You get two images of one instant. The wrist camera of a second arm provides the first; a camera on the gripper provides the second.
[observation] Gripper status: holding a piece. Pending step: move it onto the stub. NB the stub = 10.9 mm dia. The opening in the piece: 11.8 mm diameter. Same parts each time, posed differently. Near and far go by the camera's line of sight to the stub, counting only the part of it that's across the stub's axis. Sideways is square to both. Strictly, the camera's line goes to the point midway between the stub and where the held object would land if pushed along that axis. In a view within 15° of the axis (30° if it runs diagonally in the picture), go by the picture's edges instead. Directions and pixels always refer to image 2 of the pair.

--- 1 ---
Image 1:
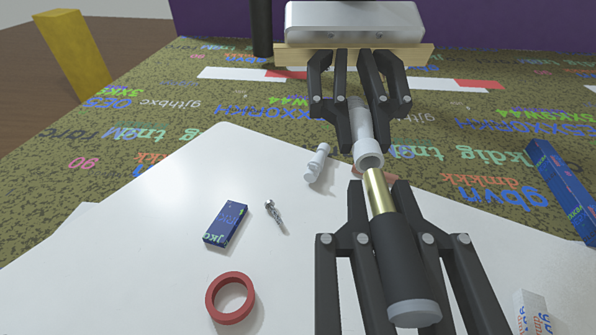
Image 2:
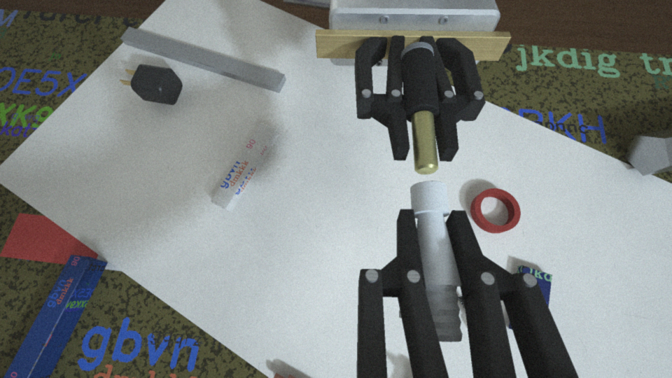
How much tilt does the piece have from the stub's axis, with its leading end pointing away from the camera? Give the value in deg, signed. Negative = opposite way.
0.0
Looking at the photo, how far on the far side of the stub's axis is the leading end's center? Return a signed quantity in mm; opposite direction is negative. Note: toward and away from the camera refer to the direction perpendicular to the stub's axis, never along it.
0.0
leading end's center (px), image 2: [427, 186]

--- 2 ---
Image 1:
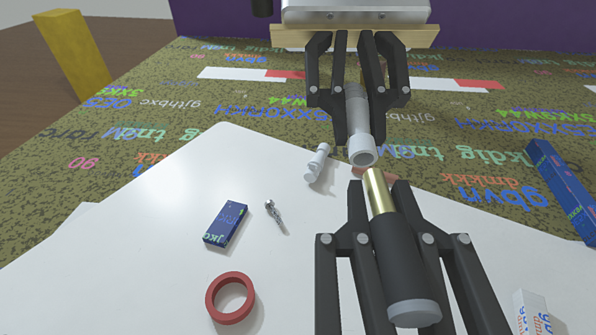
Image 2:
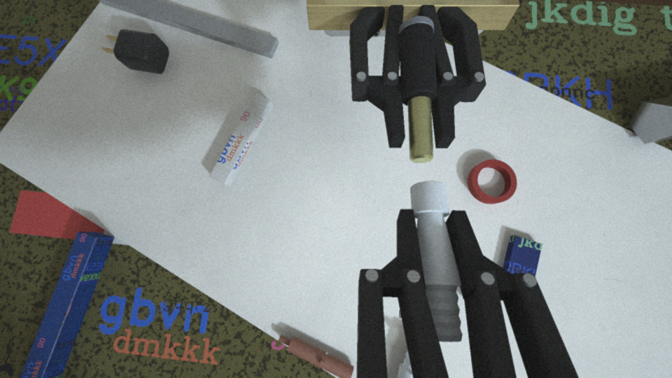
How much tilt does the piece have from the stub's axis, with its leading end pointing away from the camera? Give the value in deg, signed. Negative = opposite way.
8.8
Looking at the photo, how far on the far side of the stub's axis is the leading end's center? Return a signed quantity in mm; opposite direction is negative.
1.4
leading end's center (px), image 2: [427, 186]

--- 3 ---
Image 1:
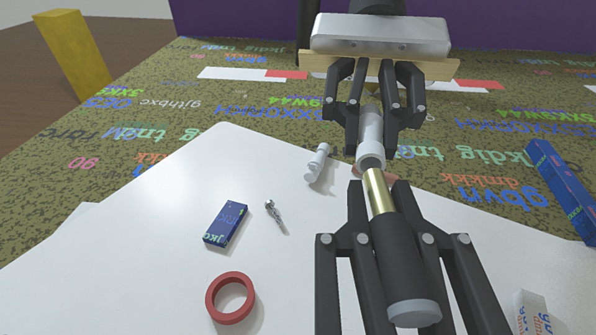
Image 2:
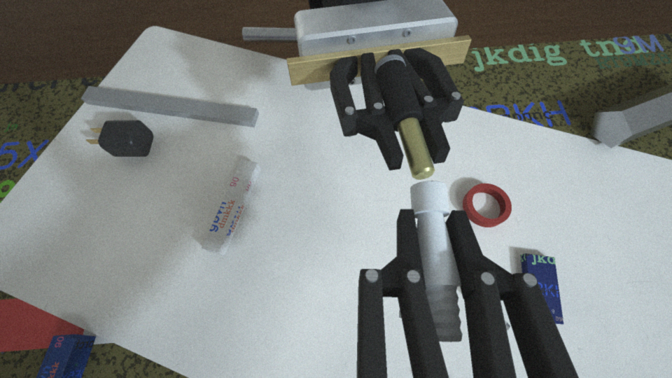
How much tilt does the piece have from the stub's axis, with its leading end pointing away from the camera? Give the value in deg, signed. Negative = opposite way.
-0.3
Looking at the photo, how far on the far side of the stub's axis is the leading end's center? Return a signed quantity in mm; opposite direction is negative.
-0.4
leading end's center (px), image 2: [427, 186]

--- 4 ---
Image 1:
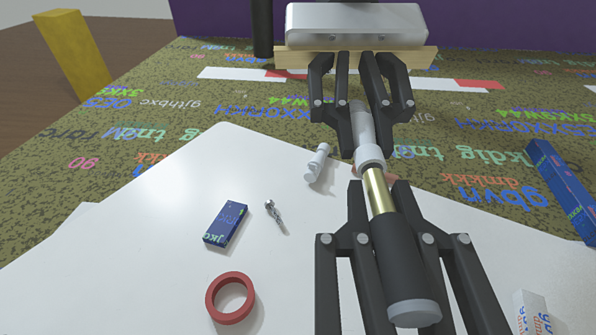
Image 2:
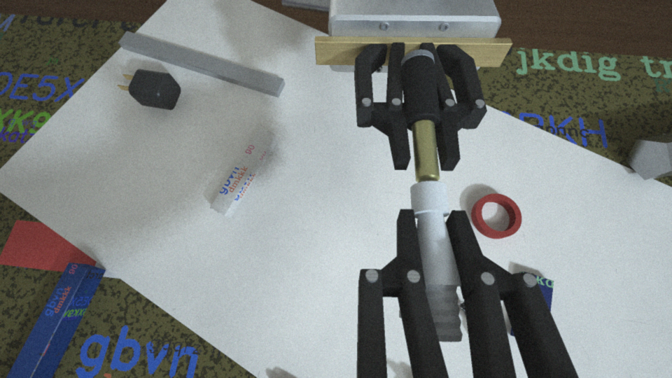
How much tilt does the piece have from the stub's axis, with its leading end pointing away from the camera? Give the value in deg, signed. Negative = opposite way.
0.1
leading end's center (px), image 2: [427, 186]

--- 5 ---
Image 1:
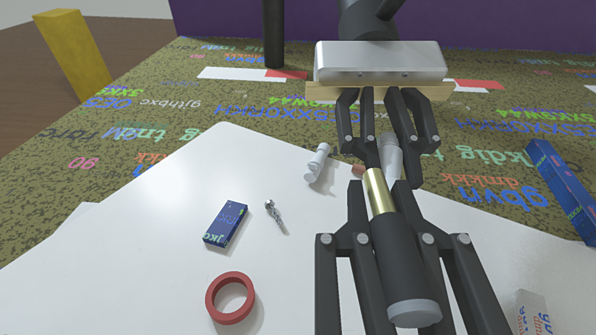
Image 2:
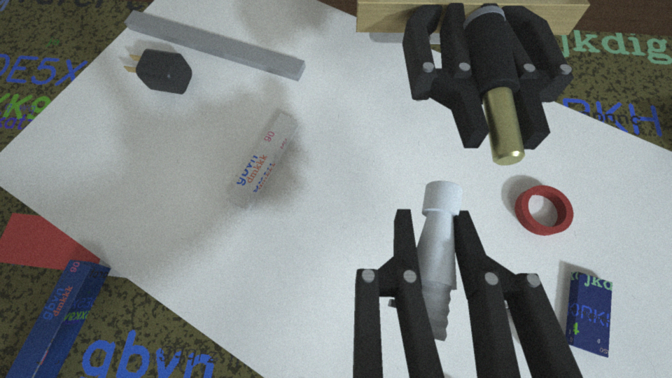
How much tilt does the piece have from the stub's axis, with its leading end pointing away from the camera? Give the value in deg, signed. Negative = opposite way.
6.2
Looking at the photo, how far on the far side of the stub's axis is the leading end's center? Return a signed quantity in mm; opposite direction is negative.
16.6
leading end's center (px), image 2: [443, 188]

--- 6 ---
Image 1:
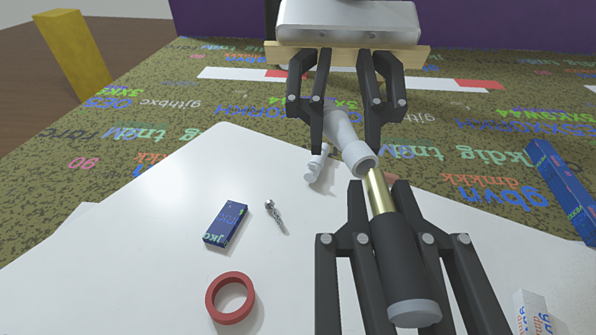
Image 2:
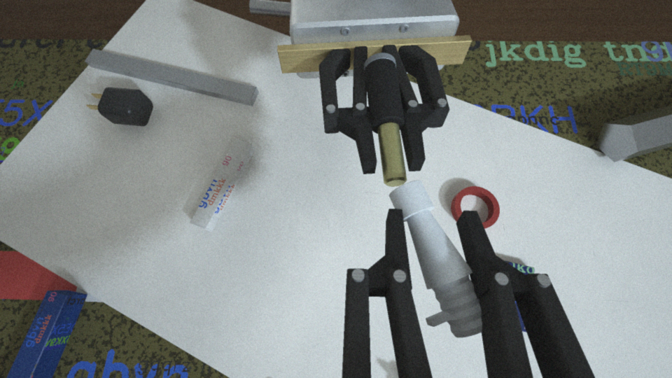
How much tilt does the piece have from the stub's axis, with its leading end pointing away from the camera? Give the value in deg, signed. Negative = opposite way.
-4.3
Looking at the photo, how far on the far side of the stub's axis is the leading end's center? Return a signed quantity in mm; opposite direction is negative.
-0.9
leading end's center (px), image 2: [404, 188]
